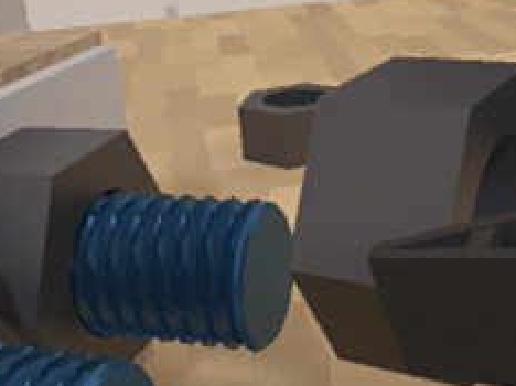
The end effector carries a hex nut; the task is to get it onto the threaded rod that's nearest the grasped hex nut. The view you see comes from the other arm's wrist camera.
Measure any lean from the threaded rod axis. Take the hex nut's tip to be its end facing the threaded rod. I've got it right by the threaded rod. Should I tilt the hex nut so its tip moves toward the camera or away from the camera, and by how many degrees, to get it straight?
Tip toward the camera, 10°

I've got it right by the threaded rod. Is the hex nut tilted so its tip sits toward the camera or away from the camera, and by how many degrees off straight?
Tip away from the camera, 10°

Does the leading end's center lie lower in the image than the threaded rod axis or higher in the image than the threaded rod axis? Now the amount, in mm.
higher, 11.3 mm

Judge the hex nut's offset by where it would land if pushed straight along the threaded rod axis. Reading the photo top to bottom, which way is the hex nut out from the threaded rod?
Toward the top

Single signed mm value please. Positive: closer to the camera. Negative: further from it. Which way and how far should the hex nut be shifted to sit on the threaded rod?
-4.8

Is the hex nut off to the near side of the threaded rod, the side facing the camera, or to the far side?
near

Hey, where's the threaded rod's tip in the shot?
(270, 276)

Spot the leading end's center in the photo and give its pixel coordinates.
(364, 206)

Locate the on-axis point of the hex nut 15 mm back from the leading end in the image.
(463, 220)

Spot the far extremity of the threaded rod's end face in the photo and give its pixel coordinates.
(294, 275)

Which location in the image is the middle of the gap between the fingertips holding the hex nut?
(432, 228)

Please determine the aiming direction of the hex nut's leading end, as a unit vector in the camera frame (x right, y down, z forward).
[-0.86, -0.15, 0.48]

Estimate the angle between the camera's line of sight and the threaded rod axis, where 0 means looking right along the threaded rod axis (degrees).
69 deg

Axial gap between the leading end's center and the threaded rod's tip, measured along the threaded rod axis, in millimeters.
15.5 mm

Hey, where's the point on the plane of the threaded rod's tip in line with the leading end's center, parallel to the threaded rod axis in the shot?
(264, 201)
